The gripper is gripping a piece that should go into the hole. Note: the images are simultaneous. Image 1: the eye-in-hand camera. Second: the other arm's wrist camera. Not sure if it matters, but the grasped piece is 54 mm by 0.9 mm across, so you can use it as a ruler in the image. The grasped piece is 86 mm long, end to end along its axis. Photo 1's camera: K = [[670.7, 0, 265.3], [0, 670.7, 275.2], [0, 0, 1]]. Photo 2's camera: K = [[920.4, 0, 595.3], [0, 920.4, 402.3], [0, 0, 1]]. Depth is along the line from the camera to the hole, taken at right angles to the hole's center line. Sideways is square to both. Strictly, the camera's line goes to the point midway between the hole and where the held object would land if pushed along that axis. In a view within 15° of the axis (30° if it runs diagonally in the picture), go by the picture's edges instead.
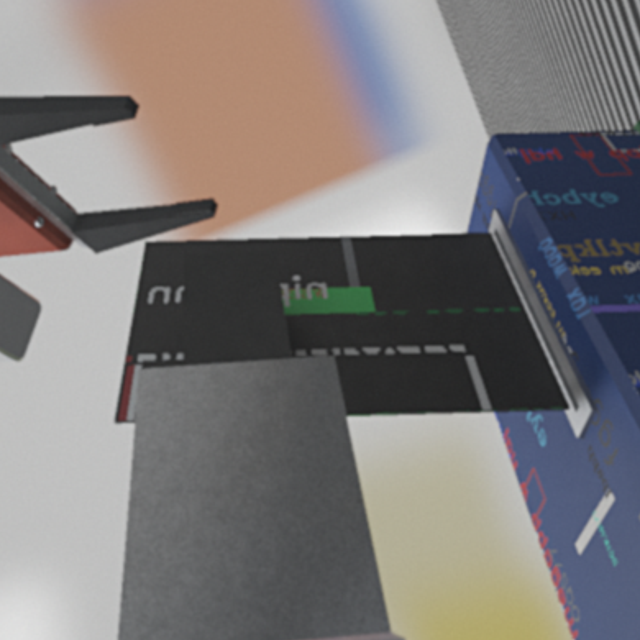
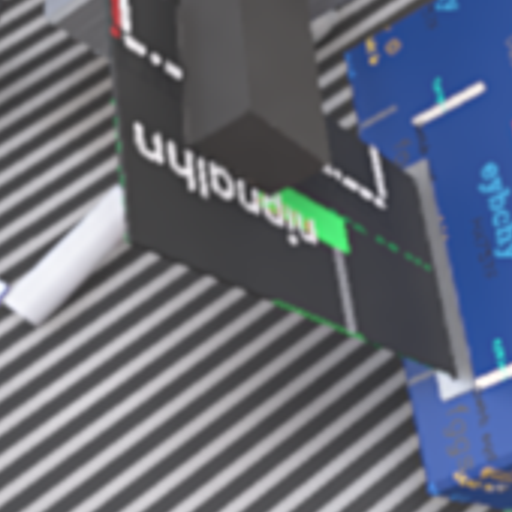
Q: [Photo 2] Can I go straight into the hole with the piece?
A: Yes. It's lined up and straight, so slide it straight in.
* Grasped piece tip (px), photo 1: (525, 309)
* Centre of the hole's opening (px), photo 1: (530, 307)
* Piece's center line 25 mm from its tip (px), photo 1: (411, 312)
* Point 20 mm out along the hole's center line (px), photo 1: (439, 310)
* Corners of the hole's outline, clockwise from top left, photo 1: (495, 227), (578, 405), (575, 411), (494, 234)
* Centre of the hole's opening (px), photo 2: (433, 275)
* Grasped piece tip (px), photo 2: (432, 273)
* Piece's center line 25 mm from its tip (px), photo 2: (365, 234)
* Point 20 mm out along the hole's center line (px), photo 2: (381, 245)
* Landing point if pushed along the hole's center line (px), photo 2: (434, 274)
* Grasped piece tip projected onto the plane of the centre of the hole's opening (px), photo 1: (529, 308)
